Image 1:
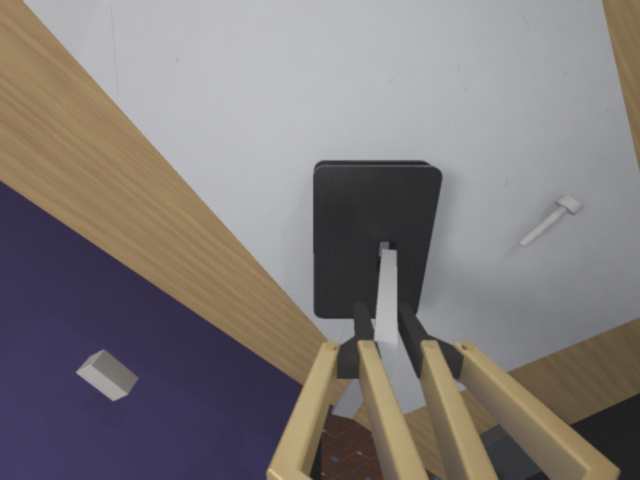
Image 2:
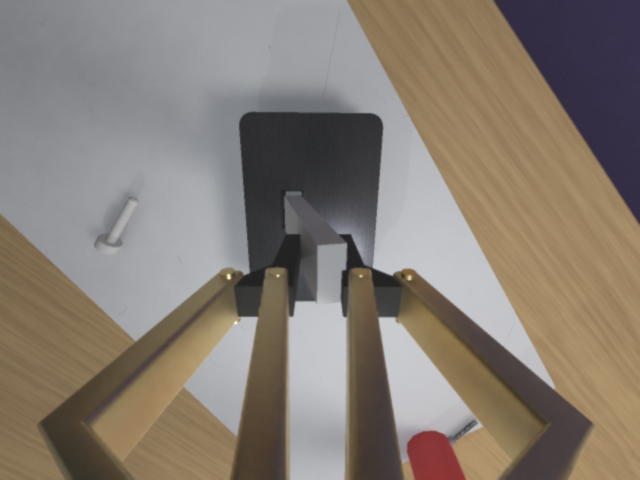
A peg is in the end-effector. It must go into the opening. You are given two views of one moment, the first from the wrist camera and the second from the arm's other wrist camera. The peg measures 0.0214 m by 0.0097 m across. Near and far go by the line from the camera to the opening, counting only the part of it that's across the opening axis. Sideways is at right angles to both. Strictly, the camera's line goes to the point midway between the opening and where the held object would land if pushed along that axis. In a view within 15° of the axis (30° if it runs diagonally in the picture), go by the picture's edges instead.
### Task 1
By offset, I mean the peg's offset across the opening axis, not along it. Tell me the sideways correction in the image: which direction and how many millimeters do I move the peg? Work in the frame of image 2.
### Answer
Left, 1.3 mm
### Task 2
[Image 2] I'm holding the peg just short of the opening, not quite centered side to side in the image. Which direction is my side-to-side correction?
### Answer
Leftward.
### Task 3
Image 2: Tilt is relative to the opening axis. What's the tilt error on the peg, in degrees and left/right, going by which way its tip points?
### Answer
13.2° left
